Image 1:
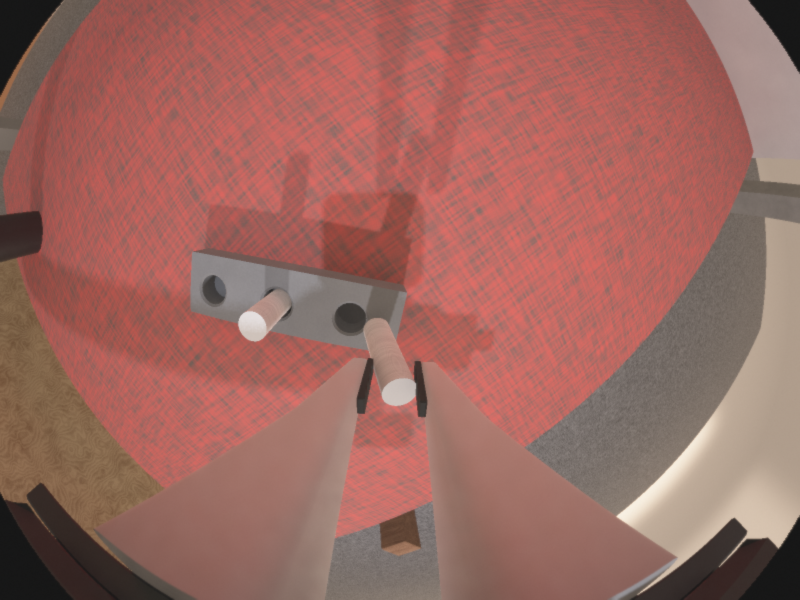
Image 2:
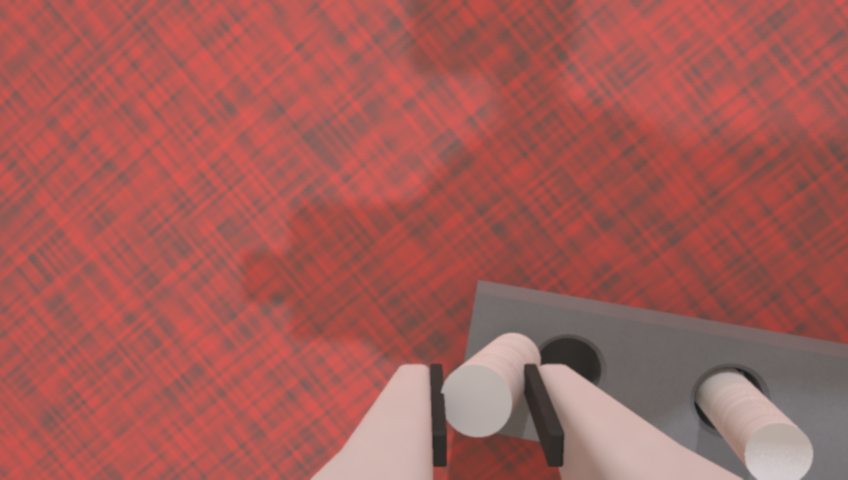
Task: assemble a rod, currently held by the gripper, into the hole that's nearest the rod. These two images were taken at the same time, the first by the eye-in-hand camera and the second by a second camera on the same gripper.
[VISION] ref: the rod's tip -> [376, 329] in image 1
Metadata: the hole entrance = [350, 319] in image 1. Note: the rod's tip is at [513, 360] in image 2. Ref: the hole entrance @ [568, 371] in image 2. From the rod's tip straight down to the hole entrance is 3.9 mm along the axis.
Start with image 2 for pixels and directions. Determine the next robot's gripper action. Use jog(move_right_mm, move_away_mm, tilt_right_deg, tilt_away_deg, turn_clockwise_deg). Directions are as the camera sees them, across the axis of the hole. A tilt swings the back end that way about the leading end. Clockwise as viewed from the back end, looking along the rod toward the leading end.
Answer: jog(11.8, 5.9, 8, 8, 0)
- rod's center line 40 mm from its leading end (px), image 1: [396, 383]
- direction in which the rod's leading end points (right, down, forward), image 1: [-0.26, -0.36, 0.89]
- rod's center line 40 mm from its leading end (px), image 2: [481, 394]
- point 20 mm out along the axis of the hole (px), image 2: [576, 400]
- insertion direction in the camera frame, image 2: [0.10, -0.12, 0.99]
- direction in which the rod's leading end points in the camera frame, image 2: [0.26, 0.00, 0.97]
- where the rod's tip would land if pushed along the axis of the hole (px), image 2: [513, 355]
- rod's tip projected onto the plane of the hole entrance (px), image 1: [376, 326]
